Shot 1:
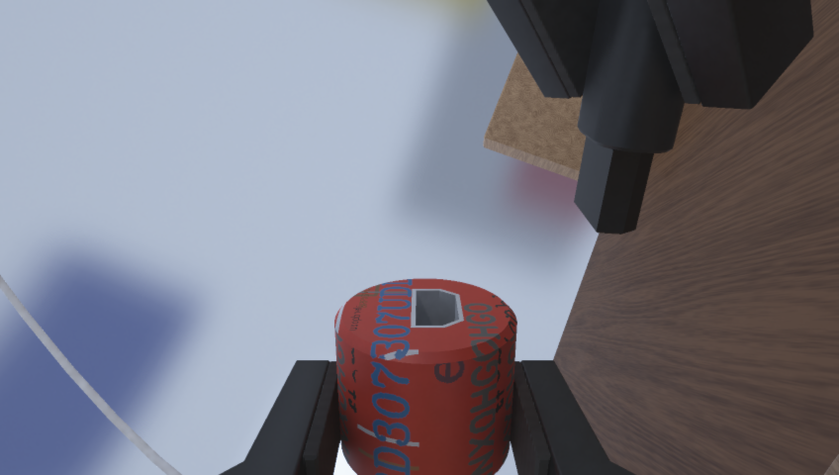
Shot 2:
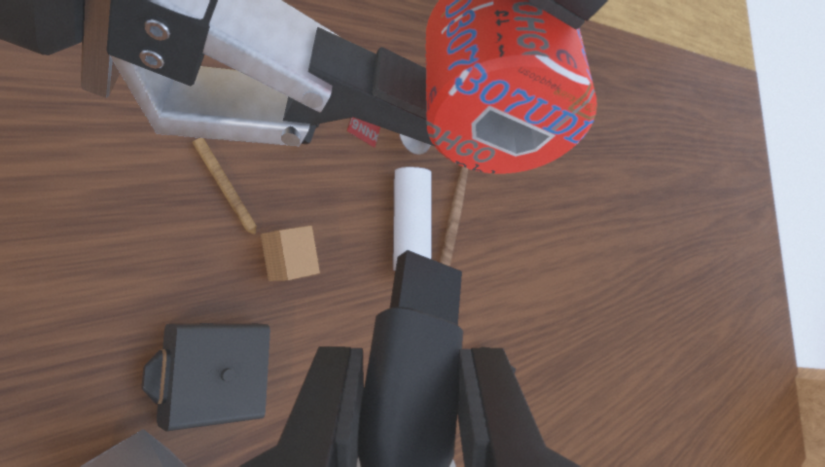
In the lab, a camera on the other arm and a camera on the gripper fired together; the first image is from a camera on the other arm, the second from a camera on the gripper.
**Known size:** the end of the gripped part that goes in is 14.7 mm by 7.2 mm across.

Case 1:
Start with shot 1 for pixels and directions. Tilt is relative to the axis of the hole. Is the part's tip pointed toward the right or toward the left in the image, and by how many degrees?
Toward the left, 5°

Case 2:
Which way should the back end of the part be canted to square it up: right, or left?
It should be canted left.

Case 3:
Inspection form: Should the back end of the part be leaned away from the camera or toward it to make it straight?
The back end should be leaned 5° away from the camera.

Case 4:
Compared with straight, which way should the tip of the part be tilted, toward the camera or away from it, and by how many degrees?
Toward the camera, 5°

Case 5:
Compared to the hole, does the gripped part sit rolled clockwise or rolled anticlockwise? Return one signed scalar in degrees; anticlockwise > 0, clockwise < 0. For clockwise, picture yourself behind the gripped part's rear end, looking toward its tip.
-1

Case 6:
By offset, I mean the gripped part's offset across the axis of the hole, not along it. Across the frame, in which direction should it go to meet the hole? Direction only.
left
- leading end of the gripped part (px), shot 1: x=604, y=218
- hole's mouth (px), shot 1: x=436, y=307
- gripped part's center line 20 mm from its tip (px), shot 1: x=629, y=100
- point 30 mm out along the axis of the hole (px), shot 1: x=438, y=146
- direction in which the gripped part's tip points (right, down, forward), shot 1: [-0.06, 0.92, 0.39]
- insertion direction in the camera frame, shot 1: [0.00, 0.95, 0.30]
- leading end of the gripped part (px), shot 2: x=426, y=265
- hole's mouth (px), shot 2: x=508, y=134
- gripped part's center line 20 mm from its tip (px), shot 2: x=416, y=350
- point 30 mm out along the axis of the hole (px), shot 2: x=523, y=265
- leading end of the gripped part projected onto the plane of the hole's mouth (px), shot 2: x=426, y=200
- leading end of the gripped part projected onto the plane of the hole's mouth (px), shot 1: x=594, y=312

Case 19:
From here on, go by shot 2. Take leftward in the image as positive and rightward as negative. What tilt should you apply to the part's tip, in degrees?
7°

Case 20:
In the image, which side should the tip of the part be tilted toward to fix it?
Left
